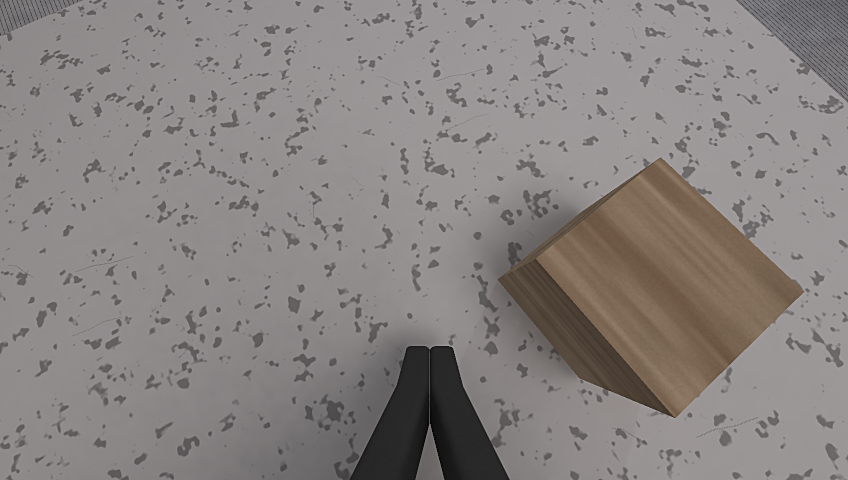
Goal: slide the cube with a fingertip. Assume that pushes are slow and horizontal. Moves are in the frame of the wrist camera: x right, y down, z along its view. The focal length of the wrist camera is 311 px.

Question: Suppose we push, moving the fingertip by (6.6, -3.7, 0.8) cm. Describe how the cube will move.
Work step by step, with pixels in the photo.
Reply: The push goes from (429, 368) to (588, 270).
In the photo, it goes mostly right.
The center of mass is at (614, 284). Projected to the push's height, it's at (600, 286).
The push's line passes above the center of mass.
Pushing right, above the center of mass, turns it clockwise.
Answer: It slides, and turns clockwise by about 15° (seen from above).

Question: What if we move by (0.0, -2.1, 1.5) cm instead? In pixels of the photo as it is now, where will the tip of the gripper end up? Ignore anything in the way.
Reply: (429, 306)

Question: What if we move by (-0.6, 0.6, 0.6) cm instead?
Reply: (414, 375)
